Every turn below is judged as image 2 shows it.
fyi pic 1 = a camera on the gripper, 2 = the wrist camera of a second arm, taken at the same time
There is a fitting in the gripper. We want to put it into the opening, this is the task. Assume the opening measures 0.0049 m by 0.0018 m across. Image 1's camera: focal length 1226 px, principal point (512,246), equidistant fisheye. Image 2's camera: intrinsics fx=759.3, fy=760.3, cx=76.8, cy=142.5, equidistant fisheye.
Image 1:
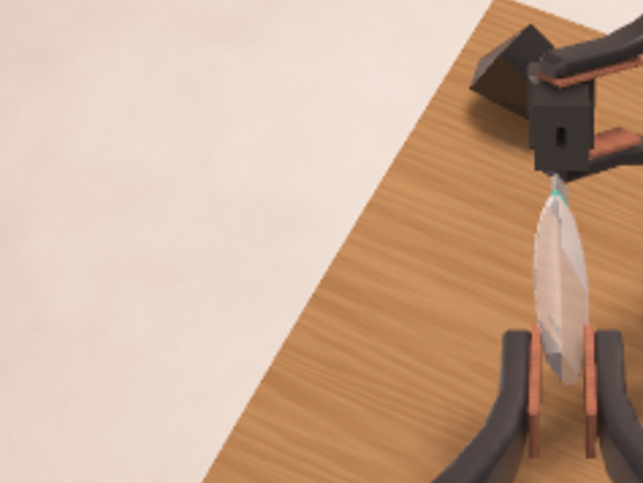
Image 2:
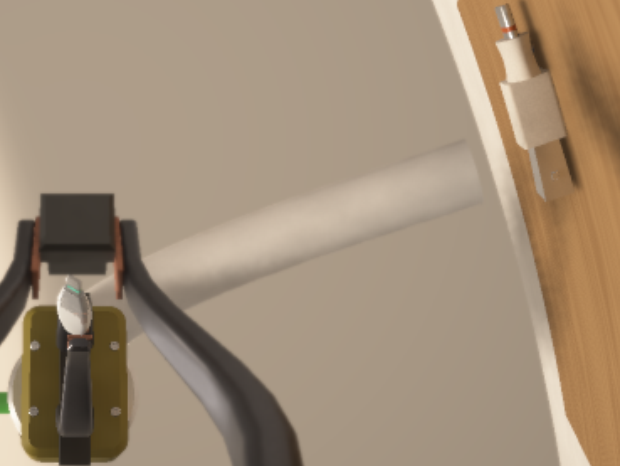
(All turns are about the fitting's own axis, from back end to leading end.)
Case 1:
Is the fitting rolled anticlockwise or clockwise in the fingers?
clockwise

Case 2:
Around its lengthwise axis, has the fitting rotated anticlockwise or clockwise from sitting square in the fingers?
clockwise
